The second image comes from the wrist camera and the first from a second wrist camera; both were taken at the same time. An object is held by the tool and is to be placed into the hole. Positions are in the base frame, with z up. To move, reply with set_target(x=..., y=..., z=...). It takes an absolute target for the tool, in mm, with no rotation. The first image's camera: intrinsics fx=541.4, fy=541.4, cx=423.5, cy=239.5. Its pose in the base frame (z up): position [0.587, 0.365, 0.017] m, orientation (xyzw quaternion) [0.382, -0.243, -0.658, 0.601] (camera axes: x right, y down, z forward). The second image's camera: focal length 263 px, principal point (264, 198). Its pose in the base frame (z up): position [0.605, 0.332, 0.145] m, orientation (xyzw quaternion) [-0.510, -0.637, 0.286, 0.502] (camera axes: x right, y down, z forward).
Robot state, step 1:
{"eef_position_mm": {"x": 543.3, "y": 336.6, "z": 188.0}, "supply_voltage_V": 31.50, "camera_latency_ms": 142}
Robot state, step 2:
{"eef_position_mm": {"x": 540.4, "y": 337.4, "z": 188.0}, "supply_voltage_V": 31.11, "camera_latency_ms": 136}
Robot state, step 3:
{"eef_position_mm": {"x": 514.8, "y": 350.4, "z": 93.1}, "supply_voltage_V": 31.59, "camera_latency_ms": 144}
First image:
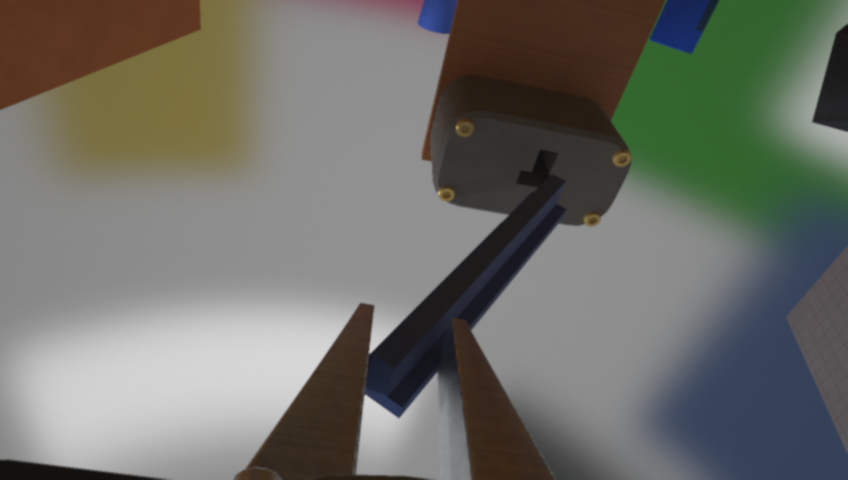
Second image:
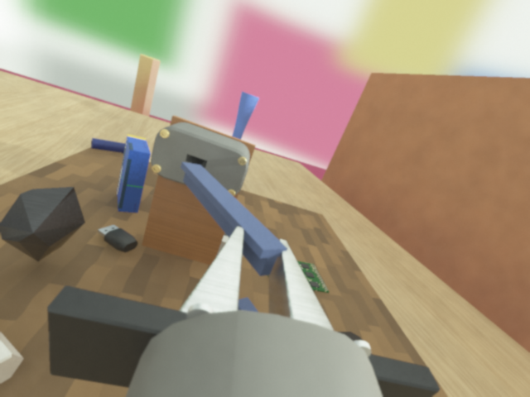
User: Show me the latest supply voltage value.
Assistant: 31.59 V
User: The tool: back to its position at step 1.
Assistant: set_target(x=543.3, y=336.6, z=188.0)
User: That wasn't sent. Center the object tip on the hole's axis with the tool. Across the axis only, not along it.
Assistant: set_target(x=514.8, y=350.6, z=93.0)
